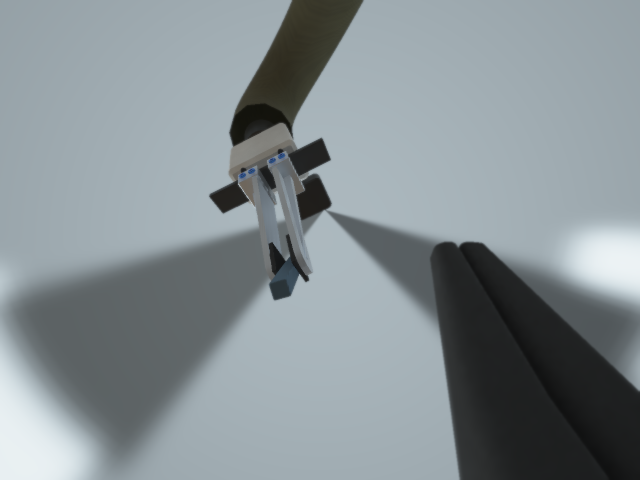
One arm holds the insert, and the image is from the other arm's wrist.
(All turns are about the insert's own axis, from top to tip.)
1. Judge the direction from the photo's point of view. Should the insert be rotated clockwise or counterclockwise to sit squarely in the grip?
counterclockwise
